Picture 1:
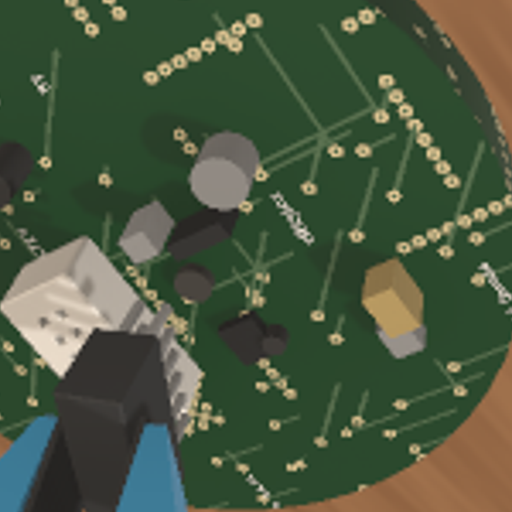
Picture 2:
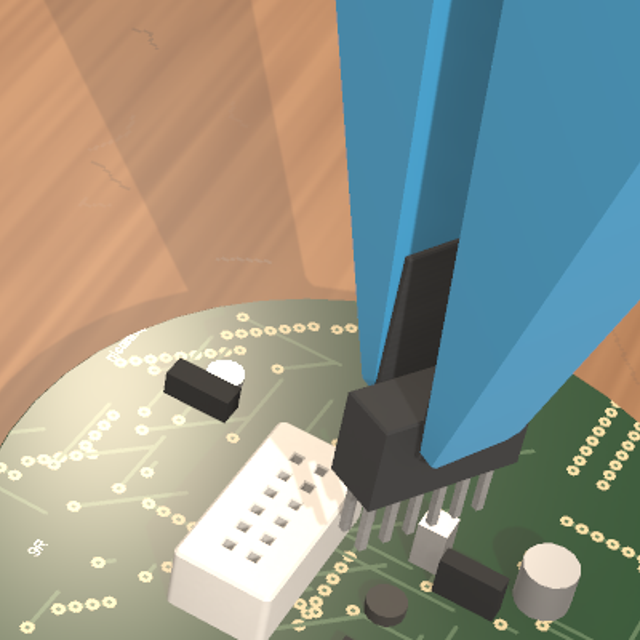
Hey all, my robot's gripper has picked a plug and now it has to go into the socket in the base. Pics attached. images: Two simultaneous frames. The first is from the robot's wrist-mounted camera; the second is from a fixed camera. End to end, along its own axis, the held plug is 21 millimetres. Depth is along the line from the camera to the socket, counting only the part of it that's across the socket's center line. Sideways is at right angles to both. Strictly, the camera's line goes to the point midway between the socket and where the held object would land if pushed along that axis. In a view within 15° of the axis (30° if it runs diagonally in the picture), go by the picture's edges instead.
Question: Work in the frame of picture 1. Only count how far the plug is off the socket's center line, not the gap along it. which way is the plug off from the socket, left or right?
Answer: right

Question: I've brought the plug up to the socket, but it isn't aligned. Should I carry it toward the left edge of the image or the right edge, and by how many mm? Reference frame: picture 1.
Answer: The left edge, 8.5 mm

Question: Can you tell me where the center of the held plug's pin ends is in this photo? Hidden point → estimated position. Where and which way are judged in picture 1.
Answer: x=163, y=361

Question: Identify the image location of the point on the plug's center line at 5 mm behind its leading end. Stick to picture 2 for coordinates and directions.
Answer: x=419, y=487

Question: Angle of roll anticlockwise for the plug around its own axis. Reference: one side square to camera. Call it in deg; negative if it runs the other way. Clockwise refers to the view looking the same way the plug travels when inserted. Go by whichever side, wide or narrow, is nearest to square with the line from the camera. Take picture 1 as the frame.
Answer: 29

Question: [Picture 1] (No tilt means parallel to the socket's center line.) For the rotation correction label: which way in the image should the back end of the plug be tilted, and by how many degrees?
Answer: Right, 5°

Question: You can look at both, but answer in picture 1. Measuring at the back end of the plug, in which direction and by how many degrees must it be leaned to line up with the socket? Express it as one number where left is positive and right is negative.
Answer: -5°

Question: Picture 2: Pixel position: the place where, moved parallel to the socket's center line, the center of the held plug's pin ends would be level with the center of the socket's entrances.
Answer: x=399, y=562

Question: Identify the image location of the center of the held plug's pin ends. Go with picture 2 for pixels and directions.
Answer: x=411, y=517

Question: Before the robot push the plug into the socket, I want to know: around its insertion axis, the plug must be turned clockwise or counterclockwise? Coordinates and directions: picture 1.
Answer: Counterclockwise

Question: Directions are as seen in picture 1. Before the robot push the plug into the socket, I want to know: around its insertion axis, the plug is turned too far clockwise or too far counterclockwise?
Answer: Too far clockwise

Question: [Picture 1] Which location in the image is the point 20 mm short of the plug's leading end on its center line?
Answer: x=107, y=468

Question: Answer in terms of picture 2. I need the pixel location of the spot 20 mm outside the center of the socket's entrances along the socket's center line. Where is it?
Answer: x=298, y=395

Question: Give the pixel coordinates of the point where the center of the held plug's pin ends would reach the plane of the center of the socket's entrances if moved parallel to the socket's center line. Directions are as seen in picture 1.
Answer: x=180, y=319

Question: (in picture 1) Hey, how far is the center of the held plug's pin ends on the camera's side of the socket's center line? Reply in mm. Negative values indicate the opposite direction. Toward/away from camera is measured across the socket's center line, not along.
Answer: 14.9

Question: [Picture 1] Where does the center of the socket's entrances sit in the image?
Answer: x=92, y=363

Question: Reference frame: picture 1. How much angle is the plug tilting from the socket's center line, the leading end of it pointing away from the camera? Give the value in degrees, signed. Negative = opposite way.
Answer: 1

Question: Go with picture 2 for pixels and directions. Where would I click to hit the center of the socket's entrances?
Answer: x=275, y=506

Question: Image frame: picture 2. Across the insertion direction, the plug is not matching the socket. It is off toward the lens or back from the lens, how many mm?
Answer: Toward the lens, 4.3 mm.

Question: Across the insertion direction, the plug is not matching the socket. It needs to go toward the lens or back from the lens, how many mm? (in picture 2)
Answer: Back from the lens, 4.3 mm.
